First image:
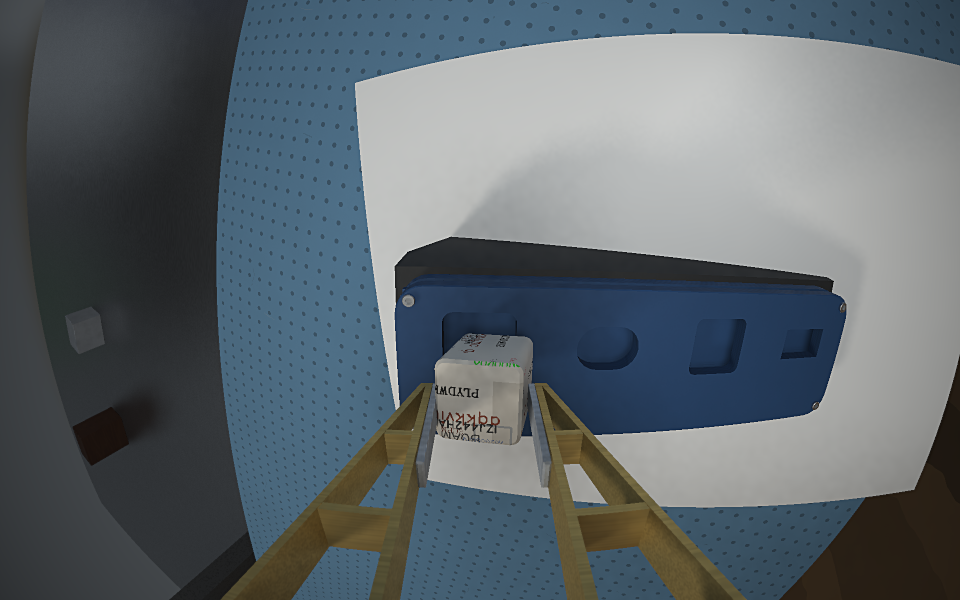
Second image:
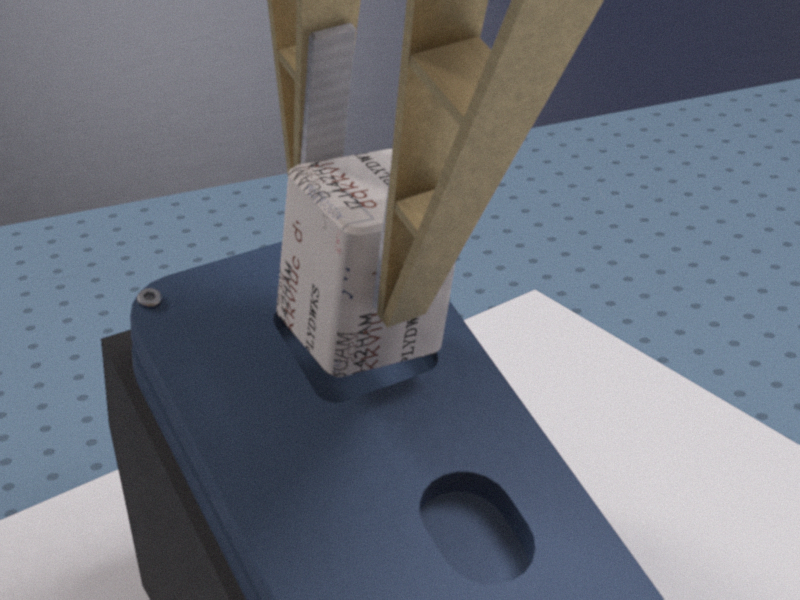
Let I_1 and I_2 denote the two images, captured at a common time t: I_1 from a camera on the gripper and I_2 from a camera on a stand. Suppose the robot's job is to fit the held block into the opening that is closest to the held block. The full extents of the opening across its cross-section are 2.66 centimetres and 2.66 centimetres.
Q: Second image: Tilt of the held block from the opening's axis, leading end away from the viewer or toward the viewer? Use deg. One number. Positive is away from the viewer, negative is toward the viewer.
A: -14
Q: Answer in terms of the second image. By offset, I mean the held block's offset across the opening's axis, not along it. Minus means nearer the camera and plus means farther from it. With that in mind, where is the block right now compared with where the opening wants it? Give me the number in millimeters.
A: -7.1 mm
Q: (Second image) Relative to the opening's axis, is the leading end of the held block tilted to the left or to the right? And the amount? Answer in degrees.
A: 0°
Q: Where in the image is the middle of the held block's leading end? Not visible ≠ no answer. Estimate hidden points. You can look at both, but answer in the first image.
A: [496, 369]
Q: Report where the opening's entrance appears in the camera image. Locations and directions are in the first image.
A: [479, 347]
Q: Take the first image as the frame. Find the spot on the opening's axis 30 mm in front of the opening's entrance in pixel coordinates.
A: [478, 387]
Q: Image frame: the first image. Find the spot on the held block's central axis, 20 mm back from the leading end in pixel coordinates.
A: [485, 389]
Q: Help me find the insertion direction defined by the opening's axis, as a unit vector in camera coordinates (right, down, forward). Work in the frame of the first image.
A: [0.00, -0.27, 0.96]
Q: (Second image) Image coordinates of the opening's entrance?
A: [355, 338]
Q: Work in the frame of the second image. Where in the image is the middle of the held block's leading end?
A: [357, 331]
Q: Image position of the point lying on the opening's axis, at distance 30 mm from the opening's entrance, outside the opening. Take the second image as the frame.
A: [368, 231]
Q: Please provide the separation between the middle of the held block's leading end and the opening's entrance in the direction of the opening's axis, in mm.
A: 10.2 mm
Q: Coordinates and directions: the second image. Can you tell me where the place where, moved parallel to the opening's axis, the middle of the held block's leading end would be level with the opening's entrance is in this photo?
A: [353, 365]
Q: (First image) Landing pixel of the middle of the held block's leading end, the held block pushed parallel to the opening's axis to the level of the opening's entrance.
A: [495, 356]
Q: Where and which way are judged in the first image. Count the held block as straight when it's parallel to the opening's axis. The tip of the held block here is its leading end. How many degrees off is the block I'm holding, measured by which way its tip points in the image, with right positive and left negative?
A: 11°
